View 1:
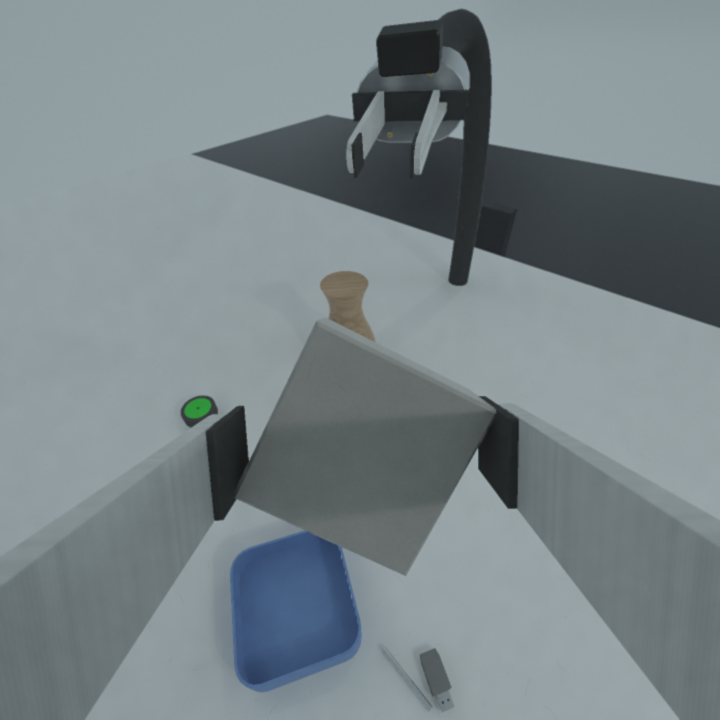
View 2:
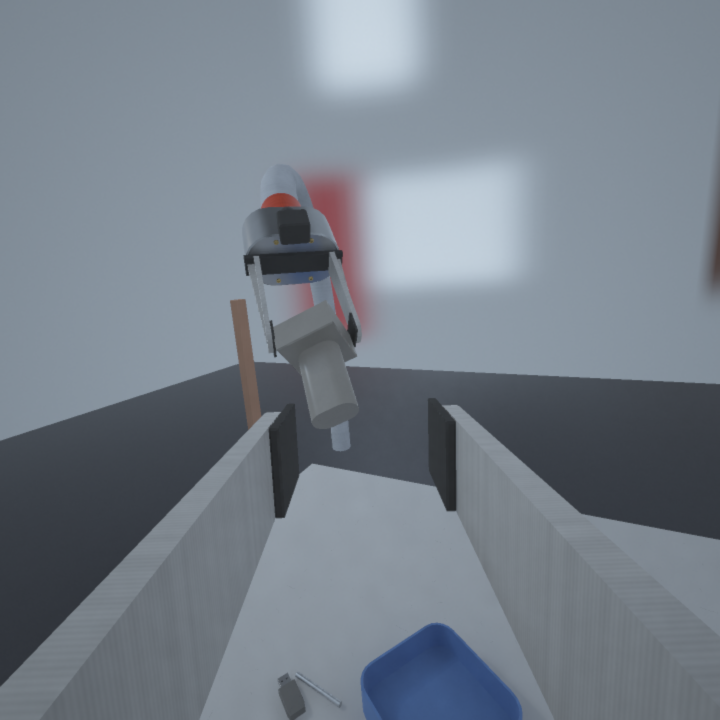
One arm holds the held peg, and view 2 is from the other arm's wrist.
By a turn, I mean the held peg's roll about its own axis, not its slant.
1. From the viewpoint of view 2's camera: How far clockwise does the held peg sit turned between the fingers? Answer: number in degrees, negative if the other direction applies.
-29
